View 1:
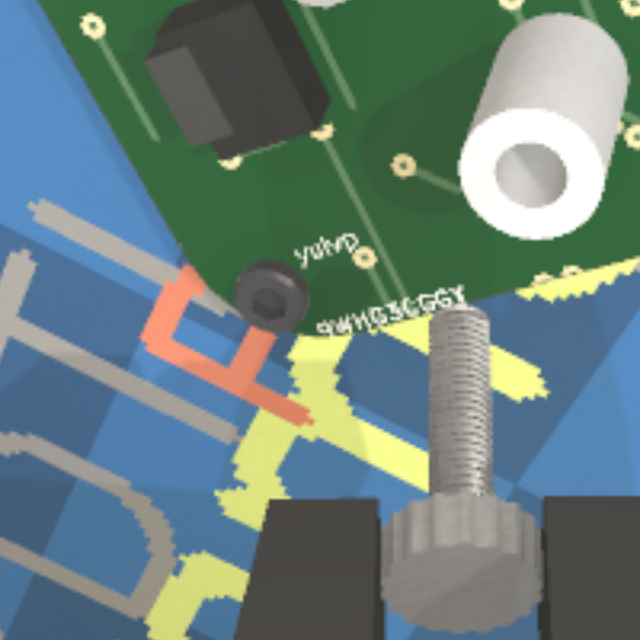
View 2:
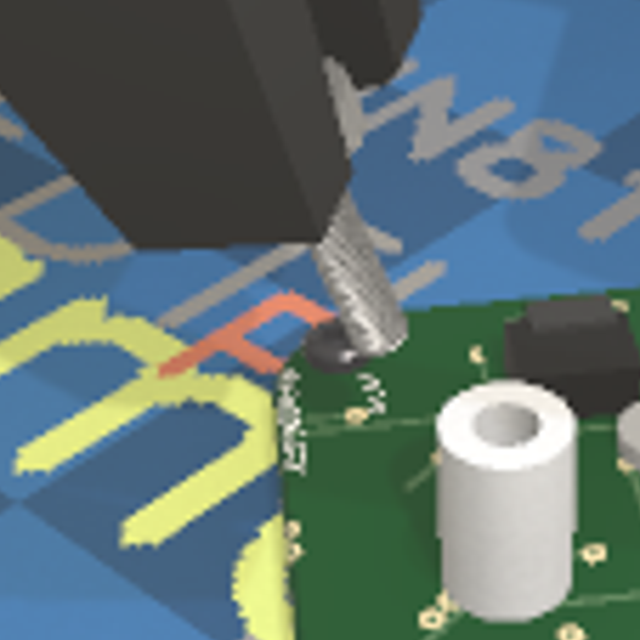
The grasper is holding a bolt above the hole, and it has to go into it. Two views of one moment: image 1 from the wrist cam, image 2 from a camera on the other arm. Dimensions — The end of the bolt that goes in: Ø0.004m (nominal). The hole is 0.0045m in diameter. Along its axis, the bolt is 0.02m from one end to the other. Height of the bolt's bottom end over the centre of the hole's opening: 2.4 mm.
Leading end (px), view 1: (459, 323)
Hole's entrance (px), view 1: (531, 175)
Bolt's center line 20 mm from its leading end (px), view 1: (461, 584)
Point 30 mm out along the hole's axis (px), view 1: (438, 480)
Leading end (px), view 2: (381, 336)
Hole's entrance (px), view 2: (506, 424)
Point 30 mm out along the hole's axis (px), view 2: (503, 13)
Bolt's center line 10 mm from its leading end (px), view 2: (331, 227)
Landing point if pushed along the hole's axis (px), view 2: (382, 366)
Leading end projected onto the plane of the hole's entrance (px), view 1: (466, 302)
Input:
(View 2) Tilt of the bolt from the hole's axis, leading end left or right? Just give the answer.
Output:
Right
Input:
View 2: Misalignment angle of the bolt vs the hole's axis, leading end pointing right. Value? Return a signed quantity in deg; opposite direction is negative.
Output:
17
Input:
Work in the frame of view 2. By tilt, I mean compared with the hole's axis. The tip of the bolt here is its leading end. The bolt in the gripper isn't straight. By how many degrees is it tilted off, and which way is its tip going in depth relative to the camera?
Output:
6°, tip away from the camera
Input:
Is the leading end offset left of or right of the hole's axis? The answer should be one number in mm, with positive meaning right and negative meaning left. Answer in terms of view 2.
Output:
-8.1
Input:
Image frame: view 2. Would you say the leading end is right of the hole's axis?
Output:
No
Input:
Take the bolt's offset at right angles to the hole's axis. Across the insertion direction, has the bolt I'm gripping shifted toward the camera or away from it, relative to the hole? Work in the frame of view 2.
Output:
It has shifted away from the camera.
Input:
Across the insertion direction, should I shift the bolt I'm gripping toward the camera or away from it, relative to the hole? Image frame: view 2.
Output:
I should shift it toward the camera.
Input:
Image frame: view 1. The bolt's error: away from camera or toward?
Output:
Away from the camera.
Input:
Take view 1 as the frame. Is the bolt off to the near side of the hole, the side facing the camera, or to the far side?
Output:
far
